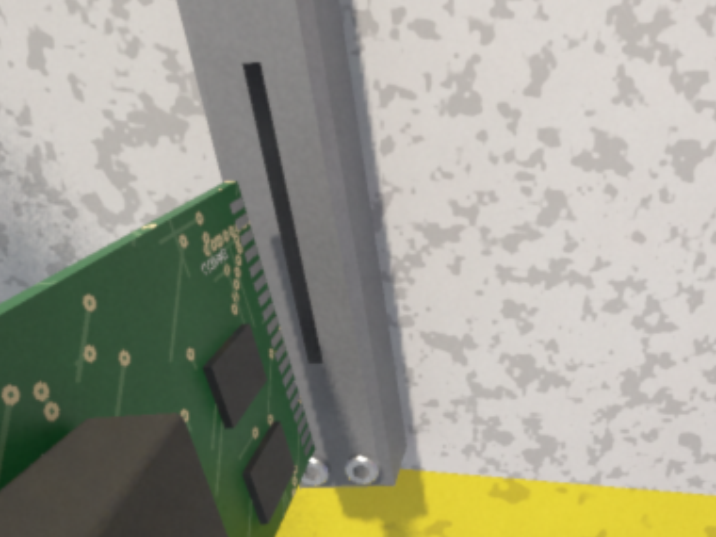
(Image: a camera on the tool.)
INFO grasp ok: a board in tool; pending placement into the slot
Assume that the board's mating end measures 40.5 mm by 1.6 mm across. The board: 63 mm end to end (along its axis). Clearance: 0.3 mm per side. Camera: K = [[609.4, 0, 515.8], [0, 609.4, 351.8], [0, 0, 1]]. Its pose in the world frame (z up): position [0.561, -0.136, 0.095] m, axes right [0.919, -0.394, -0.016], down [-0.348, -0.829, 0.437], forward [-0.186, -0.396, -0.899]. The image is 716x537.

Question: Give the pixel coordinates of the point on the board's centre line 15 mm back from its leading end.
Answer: (231, 386)
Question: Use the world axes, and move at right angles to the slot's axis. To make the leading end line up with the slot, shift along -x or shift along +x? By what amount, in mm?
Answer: 6.4 mm +x
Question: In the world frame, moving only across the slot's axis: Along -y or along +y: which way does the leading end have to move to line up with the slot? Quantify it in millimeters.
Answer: 10.9 mm +y
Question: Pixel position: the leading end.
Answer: (275, 330)
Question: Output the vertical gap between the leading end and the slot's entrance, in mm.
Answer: 5.8
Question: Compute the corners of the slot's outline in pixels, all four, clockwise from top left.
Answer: (242, 63), (260, 62), (323, 363), (308, 363)
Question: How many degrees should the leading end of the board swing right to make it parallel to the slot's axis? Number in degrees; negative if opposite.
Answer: 1
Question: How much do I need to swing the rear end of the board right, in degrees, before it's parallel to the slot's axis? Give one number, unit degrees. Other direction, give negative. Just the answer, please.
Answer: -1
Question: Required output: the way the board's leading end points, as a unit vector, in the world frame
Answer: [-0.01, 0.05, -1.00]
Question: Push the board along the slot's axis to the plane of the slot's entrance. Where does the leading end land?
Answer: (290, 314)
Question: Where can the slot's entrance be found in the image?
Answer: (287, 229)
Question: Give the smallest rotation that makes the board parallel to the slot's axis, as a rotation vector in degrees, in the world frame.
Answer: [-3, -1, 0]
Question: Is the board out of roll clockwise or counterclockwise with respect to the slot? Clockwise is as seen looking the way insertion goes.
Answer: counterclockwise
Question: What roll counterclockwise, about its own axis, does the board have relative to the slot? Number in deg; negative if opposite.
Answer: 2
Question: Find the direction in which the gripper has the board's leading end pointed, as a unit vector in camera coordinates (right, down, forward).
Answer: [-0.01, -0.47, 0.88]
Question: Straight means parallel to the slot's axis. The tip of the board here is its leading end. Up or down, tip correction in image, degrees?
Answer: Down 2°
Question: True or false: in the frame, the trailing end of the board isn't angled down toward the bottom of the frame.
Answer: False
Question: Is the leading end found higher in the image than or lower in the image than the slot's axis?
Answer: lower
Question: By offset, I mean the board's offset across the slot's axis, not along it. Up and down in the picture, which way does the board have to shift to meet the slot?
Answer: Up
